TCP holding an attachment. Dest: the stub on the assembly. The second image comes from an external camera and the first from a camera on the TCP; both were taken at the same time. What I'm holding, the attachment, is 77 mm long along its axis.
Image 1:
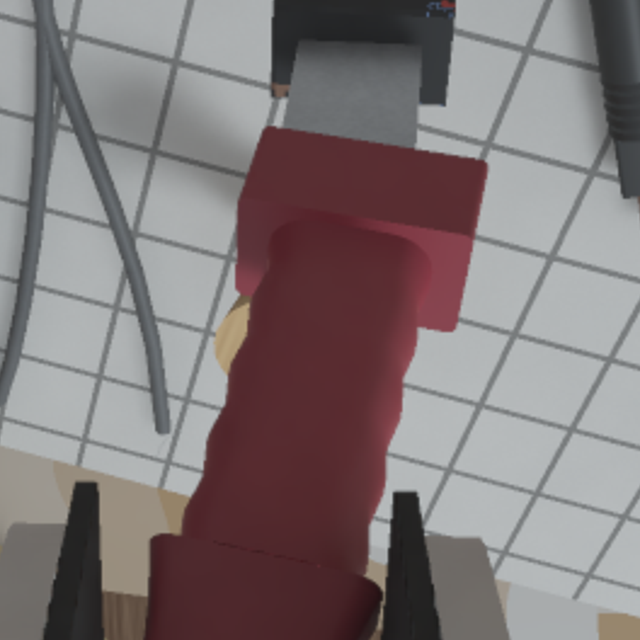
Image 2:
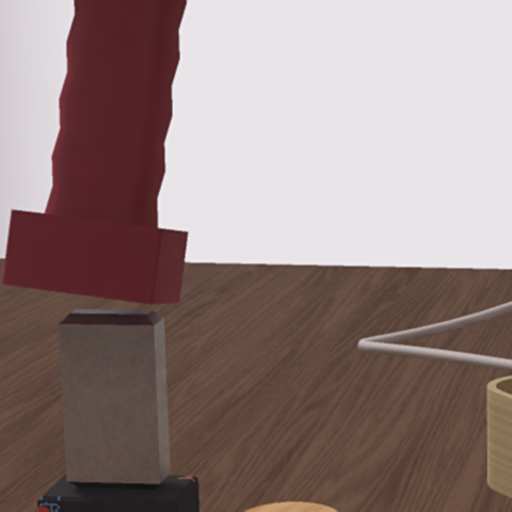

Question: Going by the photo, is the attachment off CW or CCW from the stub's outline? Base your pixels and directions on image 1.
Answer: It's off 3° CW.
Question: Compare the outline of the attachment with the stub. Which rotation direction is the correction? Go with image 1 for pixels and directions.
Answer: Counterclockwise
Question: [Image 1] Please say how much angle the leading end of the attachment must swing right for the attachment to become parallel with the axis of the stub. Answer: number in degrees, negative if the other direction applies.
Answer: -6
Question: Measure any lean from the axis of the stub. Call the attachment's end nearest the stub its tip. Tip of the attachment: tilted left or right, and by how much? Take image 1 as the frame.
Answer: Right by 6°
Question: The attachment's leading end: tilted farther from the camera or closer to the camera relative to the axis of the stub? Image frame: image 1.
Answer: Closer
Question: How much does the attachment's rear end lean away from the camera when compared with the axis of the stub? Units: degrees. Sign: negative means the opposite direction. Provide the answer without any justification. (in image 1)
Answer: 12
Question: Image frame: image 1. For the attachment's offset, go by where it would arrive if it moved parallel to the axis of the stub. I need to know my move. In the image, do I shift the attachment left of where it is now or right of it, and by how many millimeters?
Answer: Left of it, 2.9 mm
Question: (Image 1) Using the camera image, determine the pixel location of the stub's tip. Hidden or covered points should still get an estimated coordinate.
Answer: (344, 178)
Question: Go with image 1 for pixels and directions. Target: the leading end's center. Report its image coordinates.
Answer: (368, 191)
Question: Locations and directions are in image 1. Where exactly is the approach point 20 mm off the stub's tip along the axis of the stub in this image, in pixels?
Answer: (330, 282)
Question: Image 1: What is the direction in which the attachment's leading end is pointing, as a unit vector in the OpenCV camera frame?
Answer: [0.28, -0.76, 0.58]
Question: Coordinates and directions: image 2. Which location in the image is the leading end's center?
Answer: (92, 294)
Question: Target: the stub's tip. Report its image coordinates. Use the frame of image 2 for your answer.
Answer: (111, 311)
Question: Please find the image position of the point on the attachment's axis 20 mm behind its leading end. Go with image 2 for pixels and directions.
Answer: (108, 167)
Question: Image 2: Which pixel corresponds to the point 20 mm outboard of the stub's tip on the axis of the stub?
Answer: (105, 185)
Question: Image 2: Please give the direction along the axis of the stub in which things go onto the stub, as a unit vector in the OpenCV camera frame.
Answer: [0.01, 0.98, 0.18]
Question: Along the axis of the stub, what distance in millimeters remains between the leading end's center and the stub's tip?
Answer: 2.8 mm
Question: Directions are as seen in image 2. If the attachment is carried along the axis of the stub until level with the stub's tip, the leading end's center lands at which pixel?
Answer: (93, 311)
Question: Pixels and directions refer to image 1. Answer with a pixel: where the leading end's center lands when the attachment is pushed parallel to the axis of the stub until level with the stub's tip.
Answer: (370, 178)
